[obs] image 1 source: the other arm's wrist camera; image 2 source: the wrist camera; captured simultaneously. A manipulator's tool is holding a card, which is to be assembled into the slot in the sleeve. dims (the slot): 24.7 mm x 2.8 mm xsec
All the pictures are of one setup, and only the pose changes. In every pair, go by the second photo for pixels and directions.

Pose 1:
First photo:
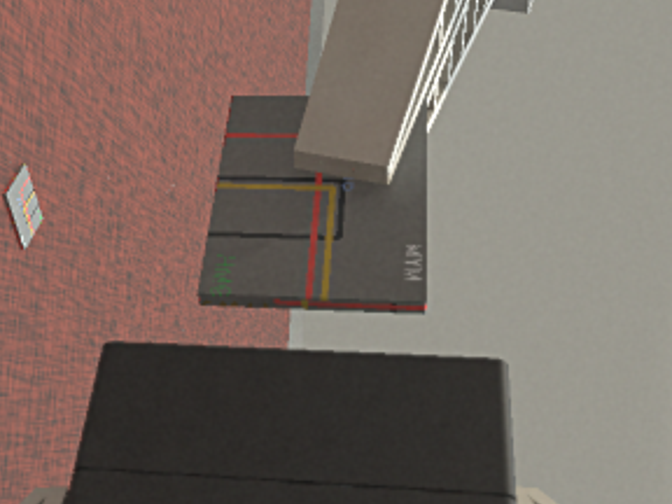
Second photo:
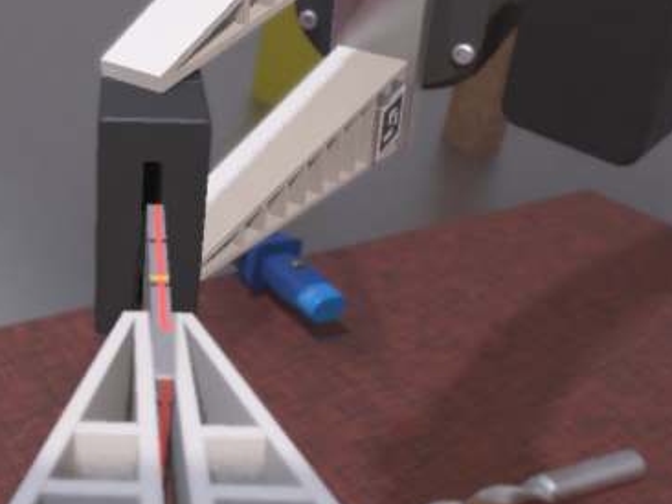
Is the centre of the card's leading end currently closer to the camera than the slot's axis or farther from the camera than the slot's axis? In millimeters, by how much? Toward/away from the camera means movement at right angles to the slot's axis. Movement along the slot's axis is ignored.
0.0 mm
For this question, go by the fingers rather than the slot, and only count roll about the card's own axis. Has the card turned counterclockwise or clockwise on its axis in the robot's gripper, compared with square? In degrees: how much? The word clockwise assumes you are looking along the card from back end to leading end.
0.0°
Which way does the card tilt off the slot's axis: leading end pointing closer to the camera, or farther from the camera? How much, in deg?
0.0°
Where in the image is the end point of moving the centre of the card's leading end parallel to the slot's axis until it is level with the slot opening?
(149, 236)

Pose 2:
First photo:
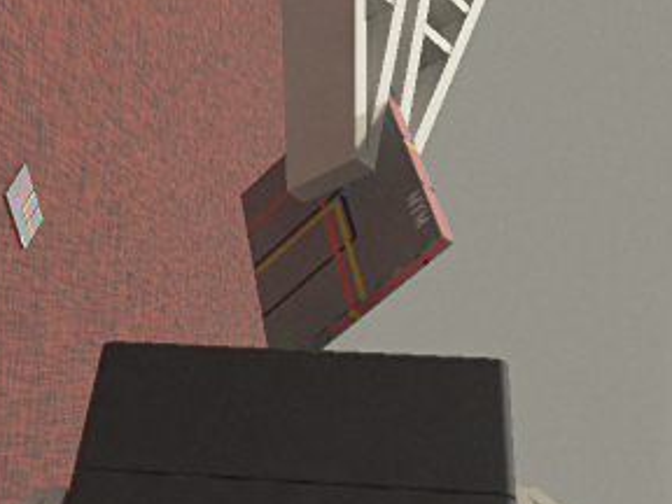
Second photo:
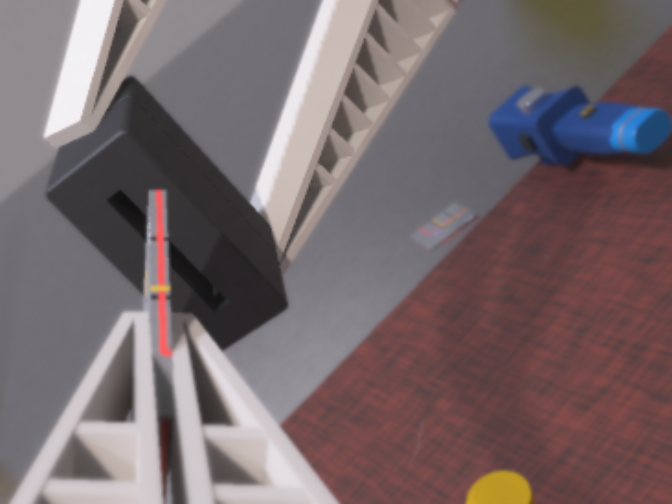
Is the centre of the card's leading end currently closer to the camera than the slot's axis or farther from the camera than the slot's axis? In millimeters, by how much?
5.0 mm closer
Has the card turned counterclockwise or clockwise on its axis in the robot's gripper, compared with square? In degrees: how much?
0.3° counterclockwise
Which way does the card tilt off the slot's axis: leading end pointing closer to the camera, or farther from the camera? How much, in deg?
15.7° closer
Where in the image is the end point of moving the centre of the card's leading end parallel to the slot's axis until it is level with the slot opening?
(154, 221)

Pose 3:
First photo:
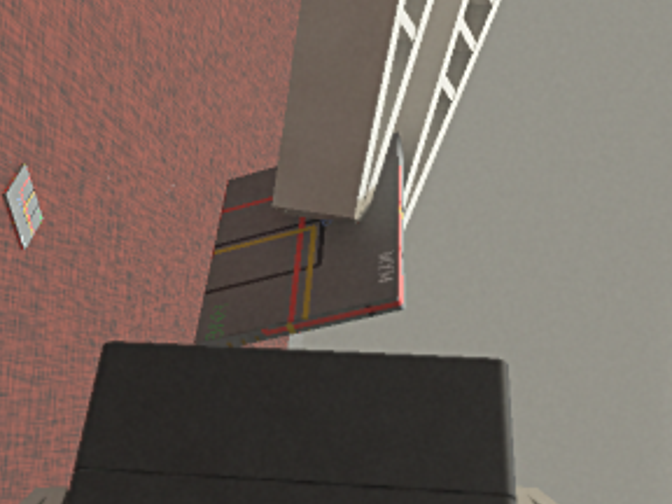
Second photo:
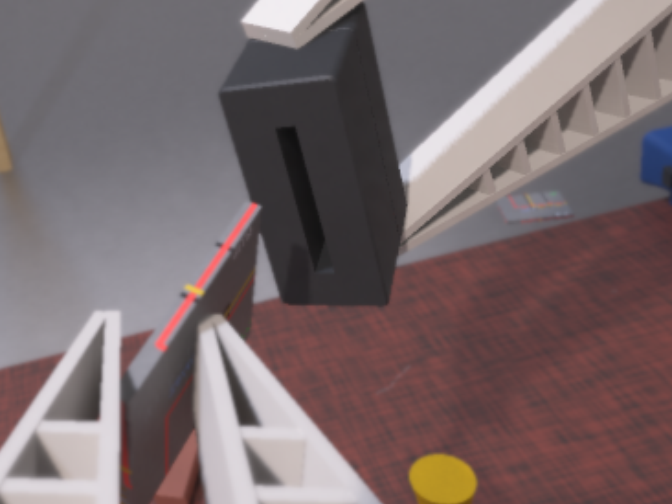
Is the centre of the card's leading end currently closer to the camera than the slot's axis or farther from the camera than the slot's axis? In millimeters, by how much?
4.2 mm farther
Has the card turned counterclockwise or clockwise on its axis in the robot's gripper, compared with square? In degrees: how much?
4.1° counterclockwise
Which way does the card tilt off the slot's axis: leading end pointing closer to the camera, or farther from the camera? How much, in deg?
5.4° closer
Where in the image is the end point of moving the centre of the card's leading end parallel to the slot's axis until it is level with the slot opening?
(270, 215)

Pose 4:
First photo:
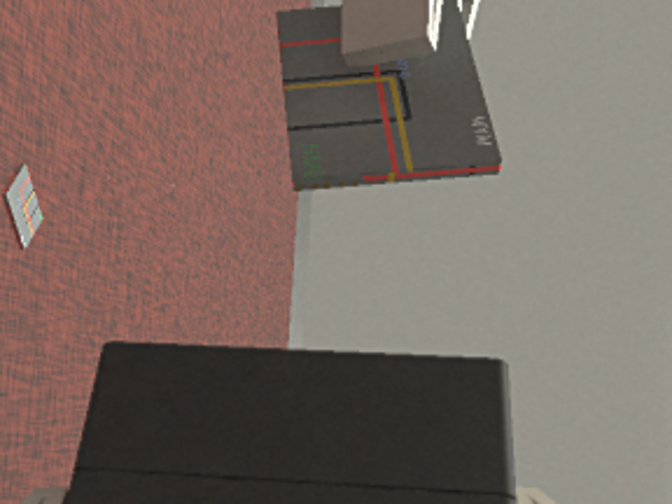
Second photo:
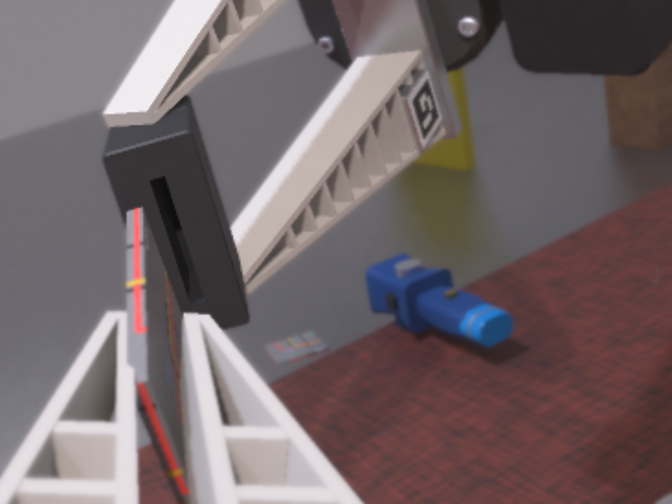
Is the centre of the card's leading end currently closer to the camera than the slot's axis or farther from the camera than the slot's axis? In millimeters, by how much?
8.3 mm closer
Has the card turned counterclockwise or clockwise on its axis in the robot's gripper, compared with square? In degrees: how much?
19.5° counterclockwise
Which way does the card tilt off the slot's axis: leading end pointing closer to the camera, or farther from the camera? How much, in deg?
8.1° closer
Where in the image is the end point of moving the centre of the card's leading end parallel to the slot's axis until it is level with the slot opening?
(163, 197)

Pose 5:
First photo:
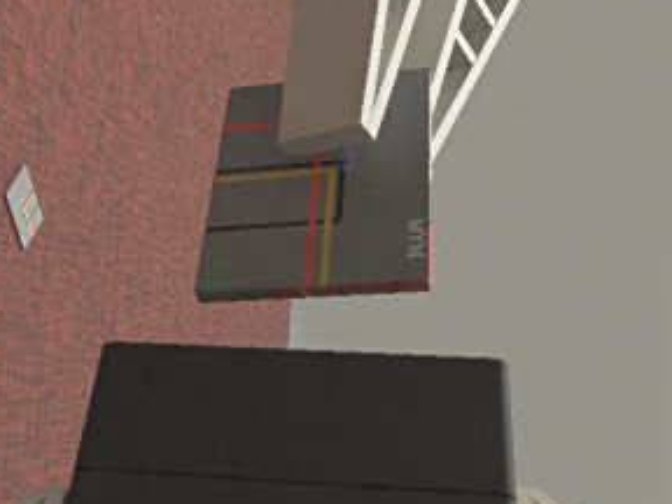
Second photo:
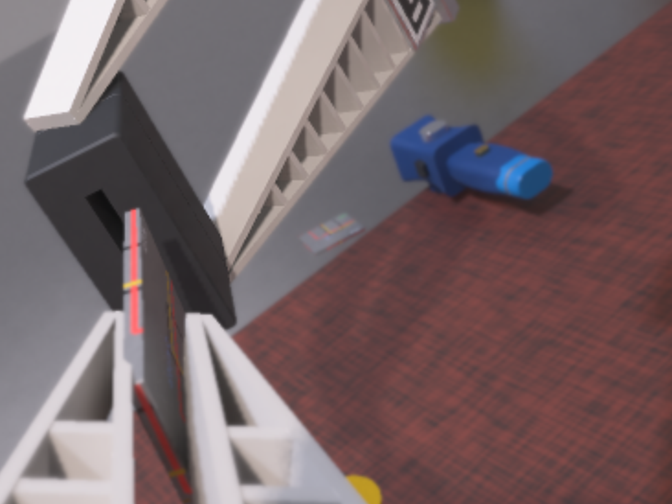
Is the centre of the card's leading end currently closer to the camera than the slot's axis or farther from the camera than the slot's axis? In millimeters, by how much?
2.2 mm closer
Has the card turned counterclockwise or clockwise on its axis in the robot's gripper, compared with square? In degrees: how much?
22.3° counterclockwise
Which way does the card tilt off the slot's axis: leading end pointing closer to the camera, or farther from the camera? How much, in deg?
0.0°
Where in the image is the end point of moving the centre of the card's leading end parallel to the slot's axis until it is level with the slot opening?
(160, 243)
